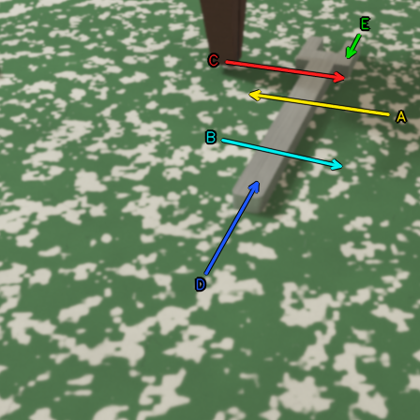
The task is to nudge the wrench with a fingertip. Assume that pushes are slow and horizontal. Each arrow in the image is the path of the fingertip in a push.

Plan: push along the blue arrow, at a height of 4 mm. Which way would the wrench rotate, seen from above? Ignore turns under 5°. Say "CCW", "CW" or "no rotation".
no rotation
